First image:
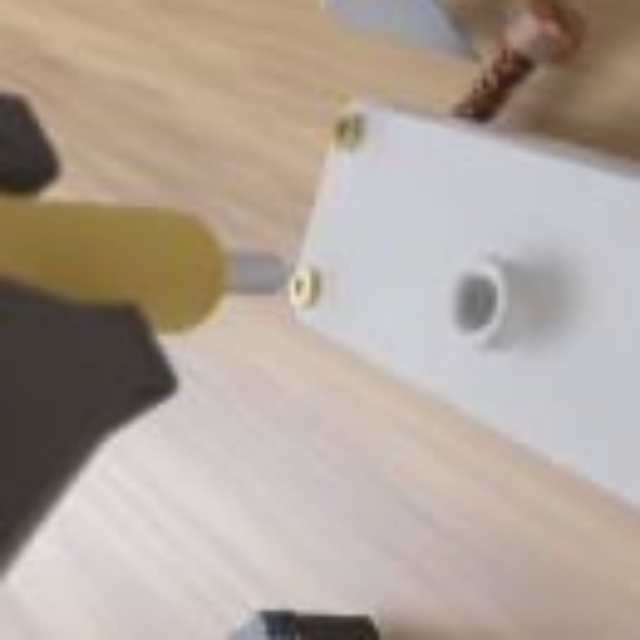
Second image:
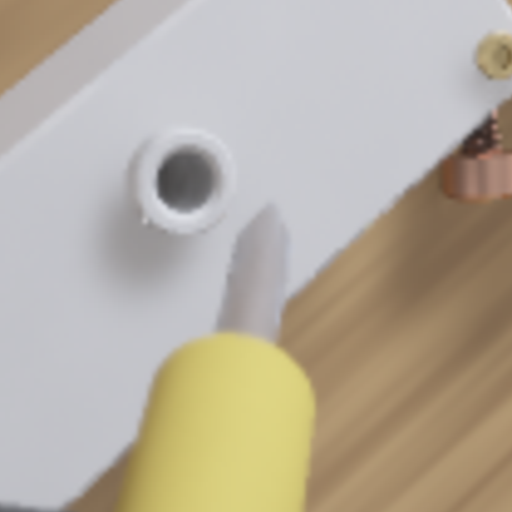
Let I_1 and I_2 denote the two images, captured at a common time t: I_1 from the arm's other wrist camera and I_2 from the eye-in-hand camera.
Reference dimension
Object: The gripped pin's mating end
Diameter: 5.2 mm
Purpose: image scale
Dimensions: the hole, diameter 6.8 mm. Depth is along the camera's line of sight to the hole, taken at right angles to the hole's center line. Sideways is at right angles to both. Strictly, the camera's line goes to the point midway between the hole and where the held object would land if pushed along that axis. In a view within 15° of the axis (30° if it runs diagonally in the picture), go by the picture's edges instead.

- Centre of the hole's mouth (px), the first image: (474, 301)
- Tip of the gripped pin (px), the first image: (292, 272)
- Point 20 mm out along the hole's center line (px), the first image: (340, 278)
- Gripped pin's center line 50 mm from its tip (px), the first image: (69, 271)
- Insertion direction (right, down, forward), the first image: [0.91, 0.15, 0.39]
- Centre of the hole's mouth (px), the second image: (187, 183)
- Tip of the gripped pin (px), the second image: (272, 204)
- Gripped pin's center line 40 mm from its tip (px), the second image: (215, 483)
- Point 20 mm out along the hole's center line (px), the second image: (247, 205)
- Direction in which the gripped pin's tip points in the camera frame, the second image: [0.08, -0.39, 0.92]
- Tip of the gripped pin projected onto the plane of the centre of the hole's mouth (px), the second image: (190, 175)
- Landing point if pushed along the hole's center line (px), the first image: (469, 302)
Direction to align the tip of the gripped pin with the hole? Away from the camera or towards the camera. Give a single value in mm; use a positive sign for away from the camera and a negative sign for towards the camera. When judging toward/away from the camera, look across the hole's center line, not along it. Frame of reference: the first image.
-0.8
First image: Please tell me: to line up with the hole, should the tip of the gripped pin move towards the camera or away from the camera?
Towards
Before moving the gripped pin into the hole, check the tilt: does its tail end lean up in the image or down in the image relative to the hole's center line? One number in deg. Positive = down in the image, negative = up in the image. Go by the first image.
4
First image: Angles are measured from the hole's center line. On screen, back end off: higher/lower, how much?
Lower, 4°
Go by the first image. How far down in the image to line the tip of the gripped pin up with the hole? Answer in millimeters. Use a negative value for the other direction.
-0.3
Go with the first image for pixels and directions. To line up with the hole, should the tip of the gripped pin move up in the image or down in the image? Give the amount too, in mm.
Up, 0.3 mm
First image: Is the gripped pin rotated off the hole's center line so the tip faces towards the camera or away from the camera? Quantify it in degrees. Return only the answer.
Away, 33 degrees
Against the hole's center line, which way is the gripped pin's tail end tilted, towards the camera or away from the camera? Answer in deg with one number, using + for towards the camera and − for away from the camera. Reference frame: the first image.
33
